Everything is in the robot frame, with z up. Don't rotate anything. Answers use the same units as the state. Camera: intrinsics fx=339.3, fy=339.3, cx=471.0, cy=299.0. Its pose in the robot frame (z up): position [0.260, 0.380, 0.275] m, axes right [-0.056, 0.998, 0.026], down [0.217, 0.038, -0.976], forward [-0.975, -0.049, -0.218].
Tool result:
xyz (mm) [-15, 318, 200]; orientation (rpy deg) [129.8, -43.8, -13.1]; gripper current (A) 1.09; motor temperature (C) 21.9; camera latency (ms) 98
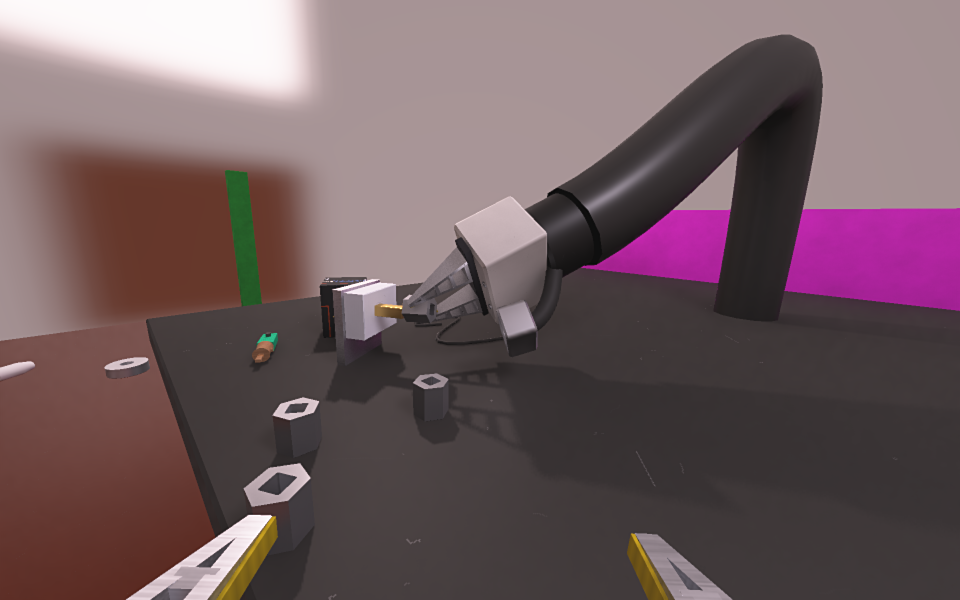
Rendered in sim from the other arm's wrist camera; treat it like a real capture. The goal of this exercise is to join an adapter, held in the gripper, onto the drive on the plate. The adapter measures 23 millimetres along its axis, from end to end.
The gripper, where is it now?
[-15, 318, 200]
